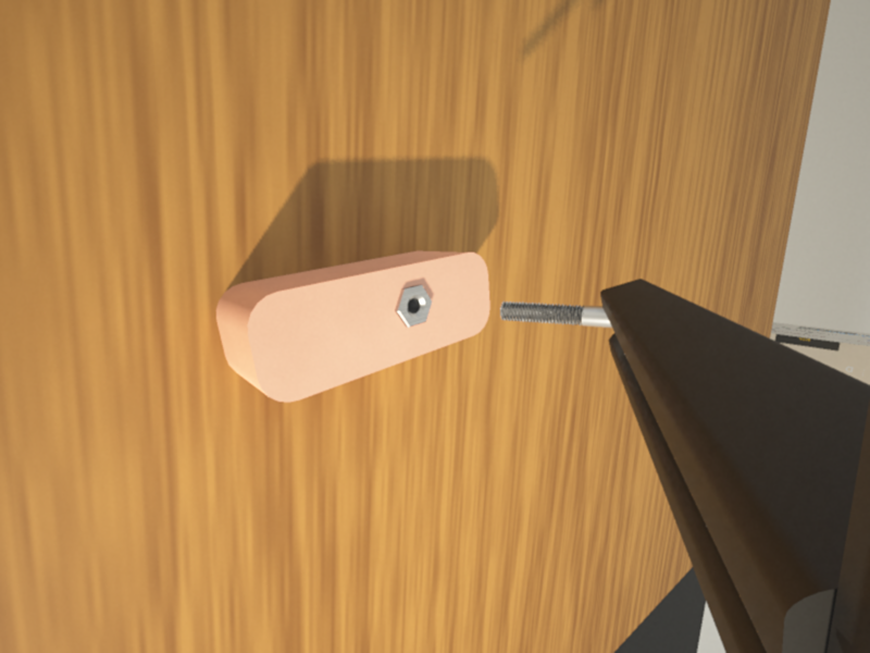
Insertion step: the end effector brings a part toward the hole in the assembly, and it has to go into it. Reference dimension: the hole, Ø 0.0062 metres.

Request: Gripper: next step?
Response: Swing the part's back end 6 degrees down in the image and 21 degrees closer to the camera, pivoting on its tip. Shift the part 4 mm down in the image and 1 mm farther from the camera. Then guide it straight in.
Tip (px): (502, 310)
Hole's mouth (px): (416, 306)
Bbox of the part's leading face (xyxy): [499, 301, 505, 320]
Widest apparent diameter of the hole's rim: 16 px
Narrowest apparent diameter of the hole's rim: 13 px
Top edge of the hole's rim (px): (417, 298)
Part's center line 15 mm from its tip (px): (553, 313)
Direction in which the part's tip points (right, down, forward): [-0.88, -0.08, 0.47]
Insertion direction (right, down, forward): [-0.64, -0.16, 0.76]
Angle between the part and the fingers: 65 degrees
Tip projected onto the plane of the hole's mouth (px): (415, 296)
